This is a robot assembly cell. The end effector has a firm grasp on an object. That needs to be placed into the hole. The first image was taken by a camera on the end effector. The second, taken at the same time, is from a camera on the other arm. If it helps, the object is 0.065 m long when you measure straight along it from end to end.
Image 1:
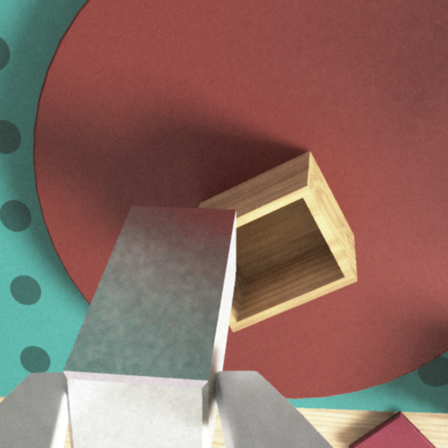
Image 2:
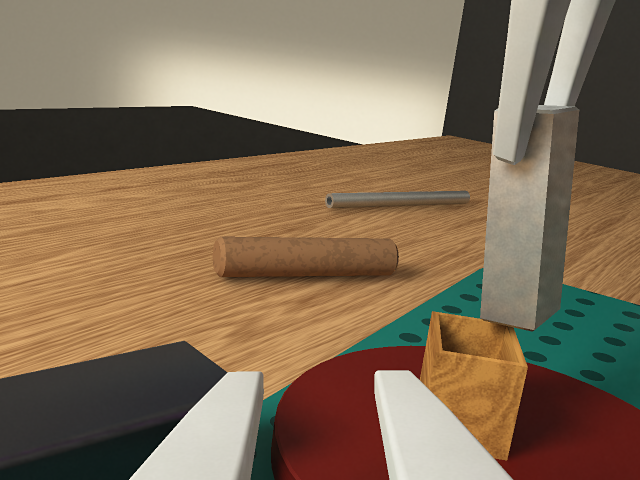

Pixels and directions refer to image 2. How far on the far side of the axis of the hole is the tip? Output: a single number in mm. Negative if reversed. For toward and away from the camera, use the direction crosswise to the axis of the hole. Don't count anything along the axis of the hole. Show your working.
Image 2: tip at [520, 316], hole at [476, 337]
Image 1: tip at [184, 239], hole at [268, 261]
Let g be the gap along the axis, d the offset away from image 2's camera, and s the offset to the right in image 2
s ≈ 11.7 mm
In image 2 it looks 9.4 mm out along the axis: 0.93 g + 0.36 d - 0.01 s = 9.4
In image 1 it looks -20.0 mm across the axis (right is positive): -0.9 d - 0.43 s = -20.0
Solving: g = 3.8 mm, d = 16.6 mm
Final answer: 16.6

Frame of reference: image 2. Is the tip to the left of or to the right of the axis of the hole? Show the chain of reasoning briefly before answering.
Tip at [520, 316], hole at [476, 337]
Gap along the axis ≈ 3.7 mm
Pushed straight in, it lands at [518, 327]
Its miss has a component of 39.1 px to the right
Scale that way ≈ 3.34 px/mm
Offset = 39.1 / 3.34 = 11.7 mm
Final answer: Right

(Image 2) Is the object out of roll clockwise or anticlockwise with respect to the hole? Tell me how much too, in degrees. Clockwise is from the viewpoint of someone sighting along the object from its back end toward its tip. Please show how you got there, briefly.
Across its tip, its midline runs from [497, 311] to [544, 321]
Matched to the hole, that would run from [495, 315] to [545, 317]
So it's rolled about 29° clockwise
Final answer: 29° clockwise

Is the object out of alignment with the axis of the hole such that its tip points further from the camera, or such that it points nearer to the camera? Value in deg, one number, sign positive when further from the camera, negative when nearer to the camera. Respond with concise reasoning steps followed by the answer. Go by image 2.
If it were straight, the object would be seen about 71° from end-on
It's seen about 71° from end-on
Its back end leans 71 - 71 = 0°
Final answer: 0
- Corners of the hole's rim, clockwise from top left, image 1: [194, 247], [303, 197], [345, 277], [236, 322]
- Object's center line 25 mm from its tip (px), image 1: [169, 295]
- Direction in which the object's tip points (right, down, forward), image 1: [0.17, -0.44, 0.88]
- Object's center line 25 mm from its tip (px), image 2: [527, 239]
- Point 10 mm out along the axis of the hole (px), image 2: [482, 306]
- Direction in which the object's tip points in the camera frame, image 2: [-0.01, 0.97, 0.24]
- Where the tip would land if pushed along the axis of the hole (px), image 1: [186, 233]

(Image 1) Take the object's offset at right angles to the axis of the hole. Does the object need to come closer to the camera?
No.

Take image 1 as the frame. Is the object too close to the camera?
Yes.
